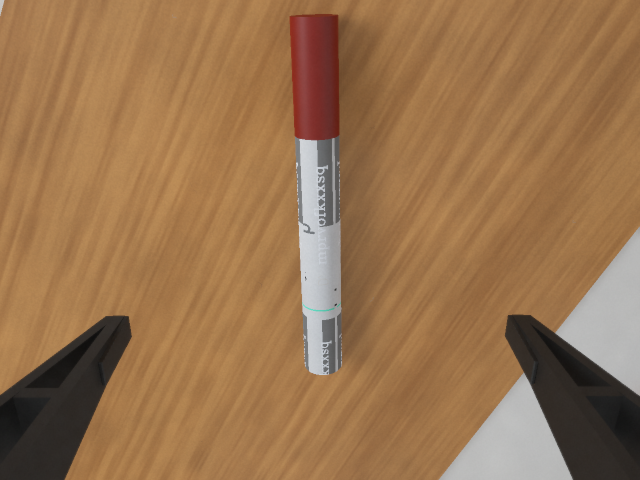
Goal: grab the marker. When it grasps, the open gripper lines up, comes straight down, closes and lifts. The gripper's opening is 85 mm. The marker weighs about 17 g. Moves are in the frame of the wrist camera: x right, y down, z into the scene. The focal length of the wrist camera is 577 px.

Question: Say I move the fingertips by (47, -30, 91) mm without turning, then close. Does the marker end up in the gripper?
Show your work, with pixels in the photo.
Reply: Open fingertips: (330, 212) and (551, 212)
Their height above the table: 6 mm
Way in: a finger hits the marker at (319, 214).
Answer: No.
